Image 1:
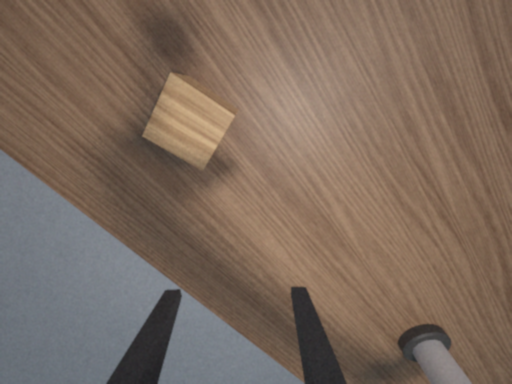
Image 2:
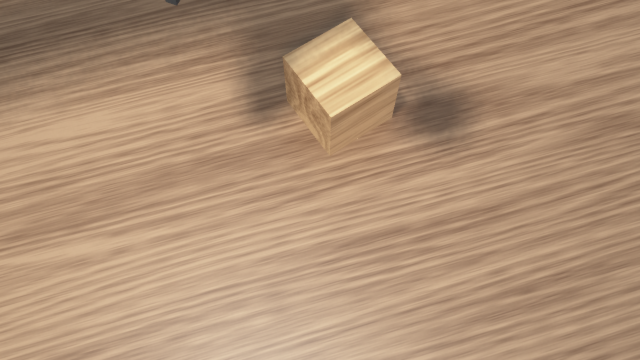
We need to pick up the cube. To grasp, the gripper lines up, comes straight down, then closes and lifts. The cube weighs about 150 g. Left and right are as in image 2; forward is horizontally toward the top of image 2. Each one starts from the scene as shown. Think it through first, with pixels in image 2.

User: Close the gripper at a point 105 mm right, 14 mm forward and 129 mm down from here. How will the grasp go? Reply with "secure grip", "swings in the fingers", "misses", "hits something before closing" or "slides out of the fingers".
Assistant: Open fingertips: (369, 104) and (394, 44)
Their height above the table: 69 mm
Way in: clear.
Between the pads: nothing. They close 5 mm short of it.
Answer: misses

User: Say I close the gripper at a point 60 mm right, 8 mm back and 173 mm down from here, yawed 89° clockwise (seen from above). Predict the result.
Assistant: Open fingertips: (287, 118) and (353, 139)
Their height above the table: 24 mm
Way in: clear.
The fingers overlap it by 39 mm from their tips.
They meet a corner or a slope.
That's too steep for friction to hold.
Answer: It slips out as the fingers close.
